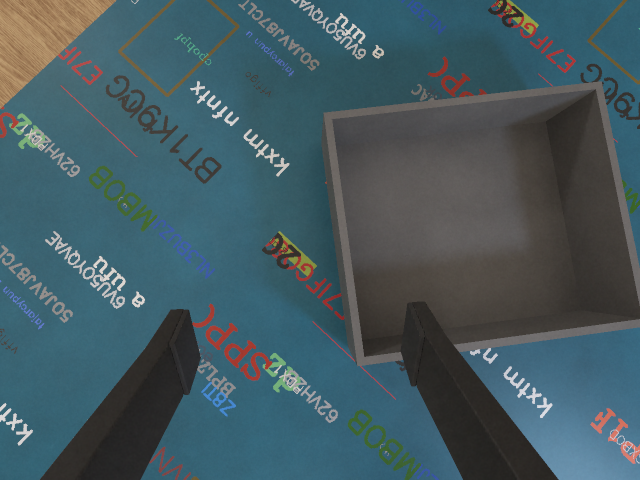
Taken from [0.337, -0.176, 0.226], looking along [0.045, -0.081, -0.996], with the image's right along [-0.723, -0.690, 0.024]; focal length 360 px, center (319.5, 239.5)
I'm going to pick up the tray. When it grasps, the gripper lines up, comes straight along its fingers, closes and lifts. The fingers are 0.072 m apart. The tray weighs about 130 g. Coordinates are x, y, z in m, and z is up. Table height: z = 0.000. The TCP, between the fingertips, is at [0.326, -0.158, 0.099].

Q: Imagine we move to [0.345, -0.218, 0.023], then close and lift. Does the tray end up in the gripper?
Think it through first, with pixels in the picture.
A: Open fingertips: [290, 210] and [415, 207]
Their height above the table: 0.023 m
Way in: clear.
The fingers overlap it by 0.034 m from their tips.
Width at the pads: 0.006 m
Once gripped, the pads press on it head-on.
Weight: about 130 g
Center of mass: [461, 225]
The pads can hold that.
Answer: Yes
